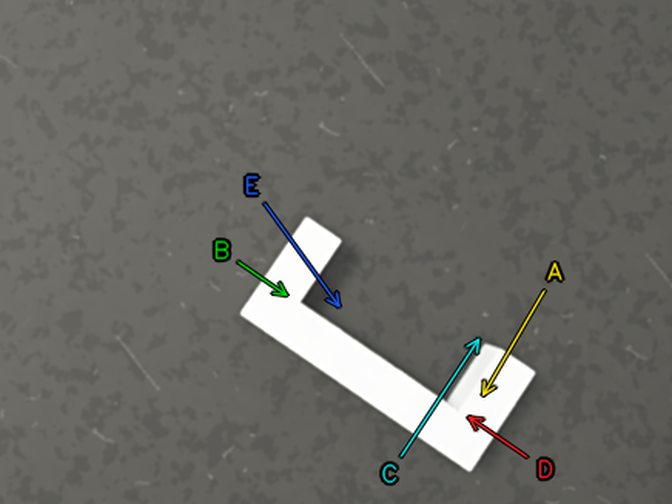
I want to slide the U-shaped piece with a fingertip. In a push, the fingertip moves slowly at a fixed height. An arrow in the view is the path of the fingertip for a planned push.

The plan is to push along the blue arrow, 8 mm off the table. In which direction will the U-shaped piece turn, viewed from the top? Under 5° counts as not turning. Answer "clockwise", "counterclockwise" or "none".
none
